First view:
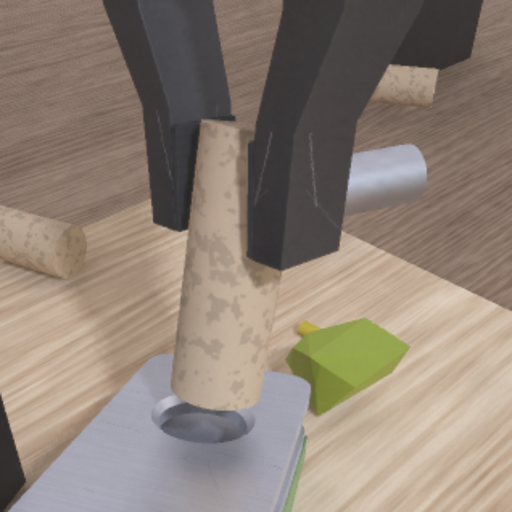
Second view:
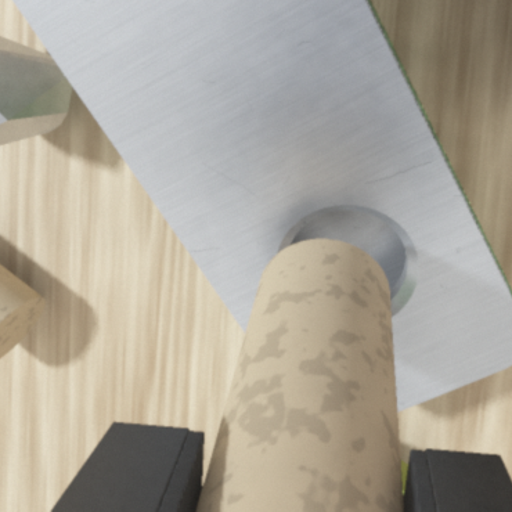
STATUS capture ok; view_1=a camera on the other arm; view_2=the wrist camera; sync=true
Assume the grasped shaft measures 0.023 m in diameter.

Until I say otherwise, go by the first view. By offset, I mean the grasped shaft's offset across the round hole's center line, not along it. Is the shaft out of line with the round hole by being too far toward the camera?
Yes
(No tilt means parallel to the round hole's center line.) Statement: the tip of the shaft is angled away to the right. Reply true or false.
false
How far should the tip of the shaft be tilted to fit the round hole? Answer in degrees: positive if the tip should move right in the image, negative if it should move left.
+3°
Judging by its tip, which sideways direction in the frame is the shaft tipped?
Left
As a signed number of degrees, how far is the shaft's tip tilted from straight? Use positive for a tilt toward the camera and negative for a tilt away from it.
+2°
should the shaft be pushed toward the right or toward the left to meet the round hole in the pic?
toward the left
